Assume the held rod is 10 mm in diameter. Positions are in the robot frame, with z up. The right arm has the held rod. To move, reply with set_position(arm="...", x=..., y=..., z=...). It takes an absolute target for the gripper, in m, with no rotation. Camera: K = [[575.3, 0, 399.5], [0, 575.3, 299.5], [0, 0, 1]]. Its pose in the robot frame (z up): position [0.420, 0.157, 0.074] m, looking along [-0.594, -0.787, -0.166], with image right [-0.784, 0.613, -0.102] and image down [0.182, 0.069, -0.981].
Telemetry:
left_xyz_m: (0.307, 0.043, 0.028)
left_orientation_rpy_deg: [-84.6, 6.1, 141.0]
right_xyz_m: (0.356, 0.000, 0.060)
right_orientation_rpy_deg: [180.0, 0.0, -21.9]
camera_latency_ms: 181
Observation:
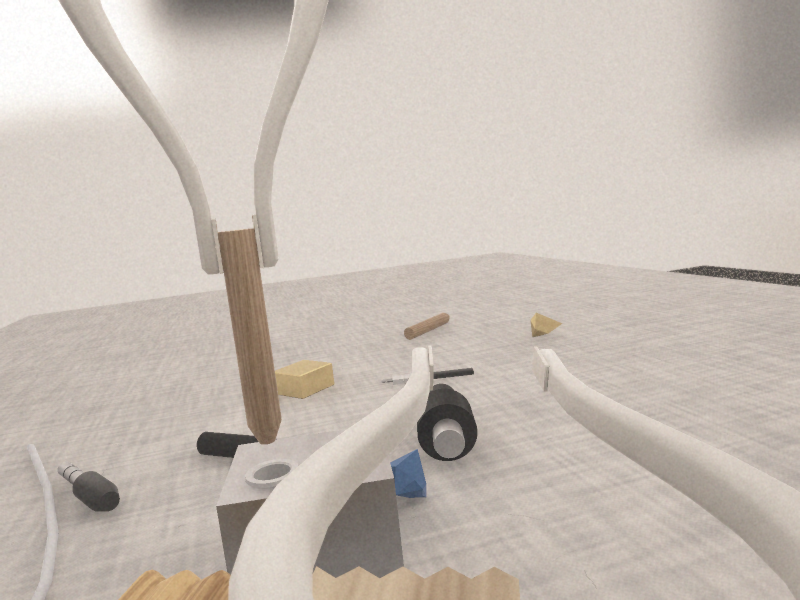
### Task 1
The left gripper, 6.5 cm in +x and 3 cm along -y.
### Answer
set_position(arm="left", x=0.372, y=0.013, z=0.028)

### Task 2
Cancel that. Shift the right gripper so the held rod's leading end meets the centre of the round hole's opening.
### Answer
set_position(arm="right", x=0.356, y=0.000, z=0.051)
